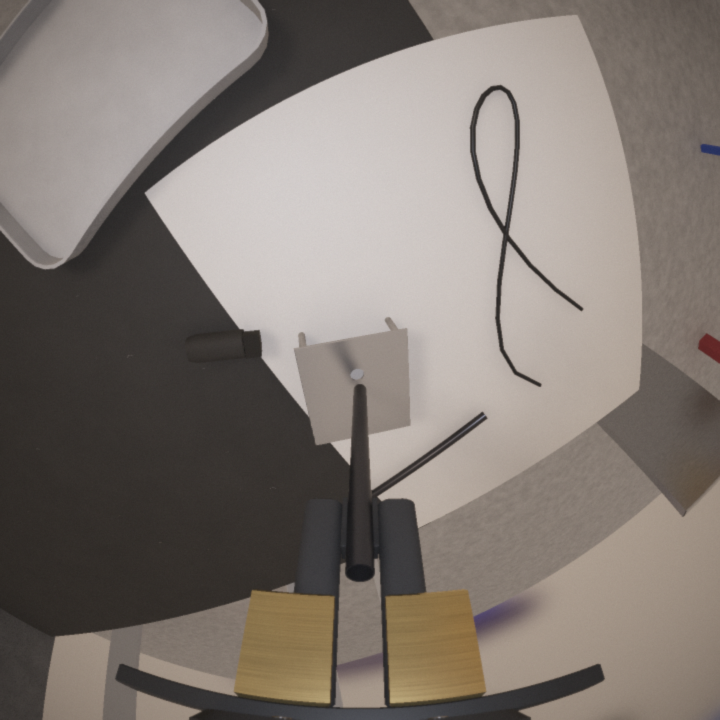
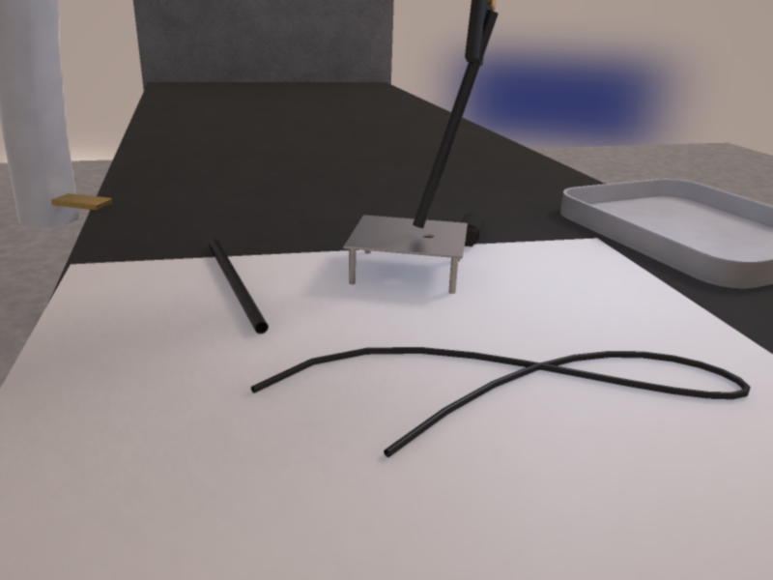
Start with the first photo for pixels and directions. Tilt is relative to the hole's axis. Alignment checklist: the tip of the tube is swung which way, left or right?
right

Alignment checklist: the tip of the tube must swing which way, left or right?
left

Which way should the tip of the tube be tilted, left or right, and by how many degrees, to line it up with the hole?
Left, 6 degrees

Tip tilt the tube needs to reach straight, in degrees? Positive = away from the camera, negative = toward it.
-17°

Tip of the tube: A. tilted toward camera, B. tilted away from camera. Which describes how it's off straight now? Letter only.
B

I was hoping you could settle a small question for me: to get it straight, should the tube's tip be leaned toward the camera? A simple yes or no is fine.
Yes

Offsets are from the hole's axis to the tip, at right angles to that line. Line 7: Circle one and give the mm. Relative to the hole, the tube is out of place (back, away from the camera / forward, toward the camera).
Back, away from the camera, 8 mm

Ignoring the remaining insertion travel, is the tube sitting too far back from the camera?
Yes.

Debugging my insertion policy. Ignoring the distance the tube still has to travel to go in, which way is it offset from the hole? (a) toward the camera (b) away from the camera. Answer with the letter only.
b
